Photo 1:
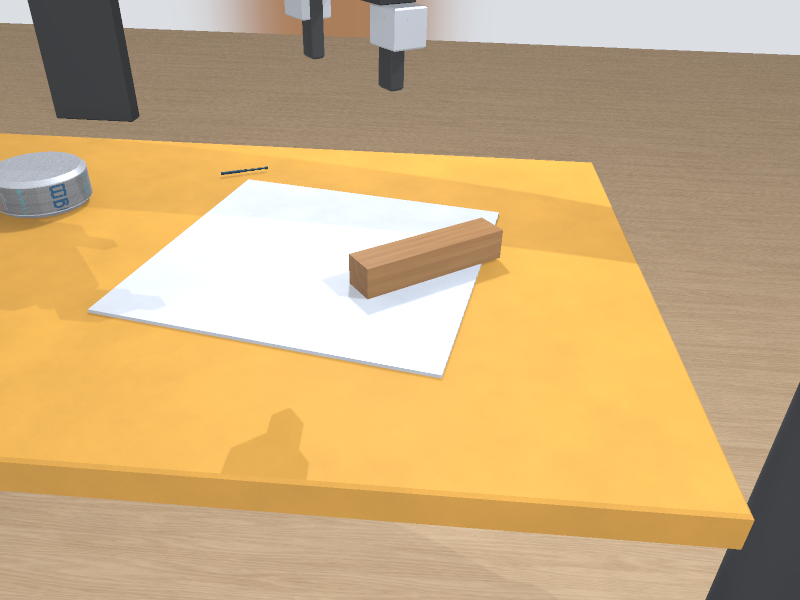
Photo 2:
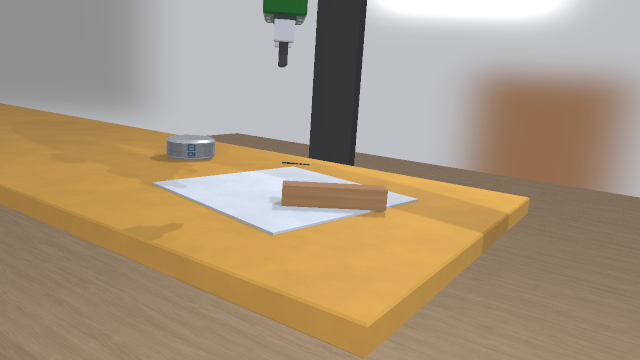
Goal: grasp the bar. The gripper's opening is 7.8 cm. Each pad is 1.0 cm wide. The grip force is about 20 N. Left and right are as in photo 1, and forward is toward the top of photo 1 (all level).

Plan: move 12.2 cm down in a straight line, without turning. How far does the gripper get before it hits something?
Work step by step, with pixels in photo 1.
Path of the gripper's tip: (349, 71) to (352, 245)
Height above the table: 16.6 cm to 4.4 cm
Nothing is in the way.
Answer: All the way
